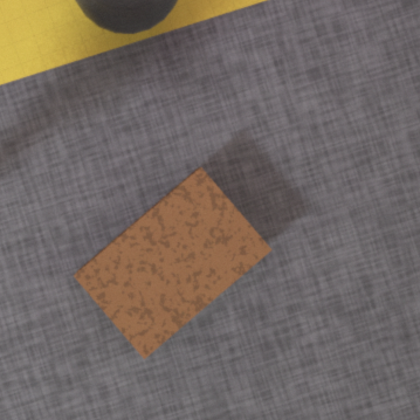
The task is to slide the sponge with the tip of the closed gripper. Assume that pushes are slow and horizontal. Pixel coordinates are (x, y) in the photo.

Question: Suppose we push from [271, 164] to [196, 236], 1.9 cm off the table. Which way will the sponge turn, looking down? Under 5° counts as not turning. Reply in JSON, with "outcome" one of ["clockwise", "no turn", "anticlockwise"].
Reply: {"outcome": "no turn"}
